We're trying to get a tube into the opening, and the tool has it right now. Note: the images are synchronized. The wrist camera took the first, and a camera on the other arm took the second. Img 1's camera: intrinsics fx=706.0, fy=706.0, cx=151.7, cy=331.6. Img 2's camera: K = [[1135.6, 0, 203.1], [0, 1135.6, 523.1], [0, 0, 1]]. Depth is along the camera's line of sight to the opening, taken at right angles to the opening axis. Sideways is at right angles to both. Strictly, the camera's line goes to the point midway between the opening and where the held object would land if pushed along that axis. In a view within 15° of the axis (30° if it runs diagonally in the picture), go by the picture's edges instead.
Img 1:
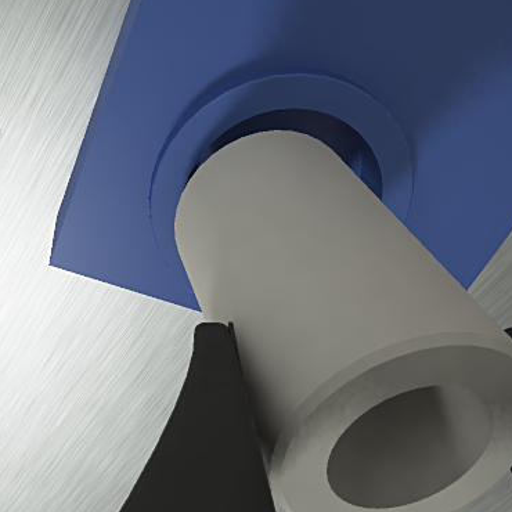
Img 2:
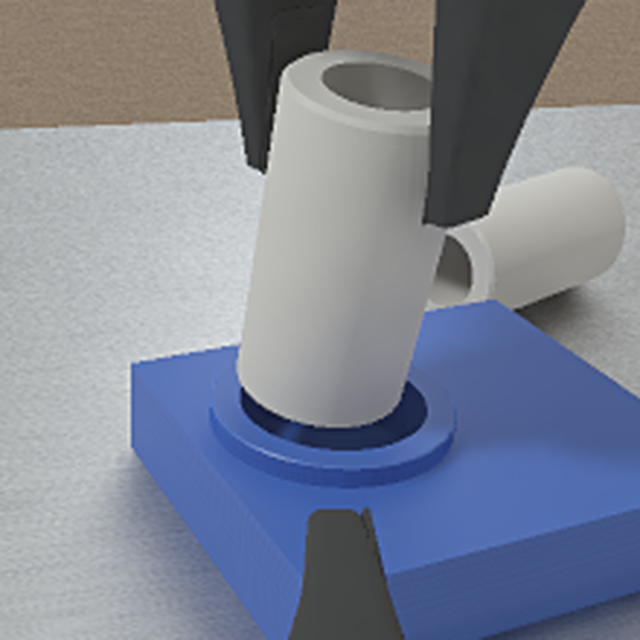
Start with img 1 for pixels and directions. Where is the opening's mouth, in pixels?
(281, 208)

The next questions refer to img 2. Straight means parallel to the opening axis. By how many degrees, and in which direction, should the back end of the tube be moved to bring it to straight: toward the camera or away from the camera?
5.5°, away from the camera

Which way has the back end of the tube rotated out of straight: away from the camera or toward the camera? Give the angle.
Toward the camera, 5.5°

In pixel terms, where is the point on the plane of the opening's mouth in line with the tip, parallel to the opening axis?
(317, 393)

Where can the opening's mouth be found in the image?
(332, 400)

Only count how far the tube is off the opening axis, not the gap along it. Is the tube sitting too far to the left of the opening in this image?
Yes

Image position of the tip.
(319, 376)

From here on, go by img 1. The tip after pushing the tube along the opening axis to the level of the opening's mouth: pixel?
(260, 209)

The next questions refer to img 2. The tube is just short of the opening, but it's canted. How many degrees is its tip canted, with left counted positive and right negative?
+5.3°

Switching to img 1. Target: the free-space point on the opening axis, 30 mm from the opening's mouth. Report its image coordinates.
(311, 280)

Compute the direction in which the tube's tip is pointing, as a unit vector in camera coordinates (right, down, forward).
[-0.17, -0.59, 0.79]

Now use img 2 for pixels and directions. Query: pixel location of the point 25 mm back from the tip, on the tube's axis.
(339, 282)

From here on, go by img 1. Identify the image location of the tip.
(264, 219)

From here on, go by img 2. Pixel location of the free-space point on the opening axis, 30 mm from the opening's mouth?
(346, 280)

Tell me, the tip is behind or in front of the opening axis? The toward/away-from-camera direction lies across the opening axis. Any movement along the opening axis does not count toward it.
Behind

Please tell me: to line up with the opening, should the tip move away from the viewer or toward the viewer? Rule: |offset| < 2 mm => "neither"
Toward

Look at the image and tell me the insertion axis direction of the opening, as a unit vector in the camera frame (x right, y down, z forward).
[-0.03, 0.81, 0.59]
